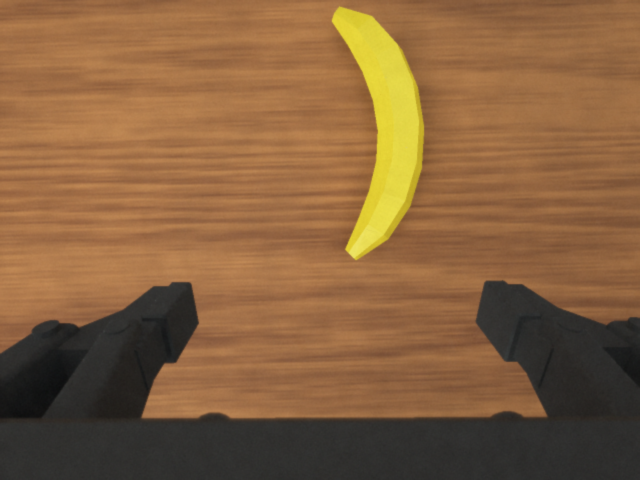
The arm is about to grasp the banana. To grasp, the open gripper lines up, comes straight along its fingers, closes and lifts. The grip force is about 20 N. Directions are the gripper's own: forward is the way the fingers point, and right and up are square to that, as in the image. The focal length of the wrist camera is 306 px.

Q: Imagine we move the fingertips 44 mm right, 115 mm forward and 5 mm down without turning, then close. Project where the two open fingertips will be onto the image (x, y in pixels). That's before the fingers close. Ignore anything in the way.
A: (333, 207) and (460, 206)

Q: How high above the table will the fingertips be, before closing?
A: 30 mm

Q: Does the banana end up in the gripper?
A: No

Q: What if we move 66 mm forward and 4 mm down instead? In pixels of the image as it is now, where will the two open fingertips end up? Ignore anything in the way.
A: (247, 233) and (413, 232)

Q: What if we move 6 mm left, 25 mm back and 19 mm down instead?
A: (144, 433) and (491, 432)

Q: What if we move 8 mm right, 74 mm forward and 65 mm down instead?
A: (274, 325) and (411, 325)
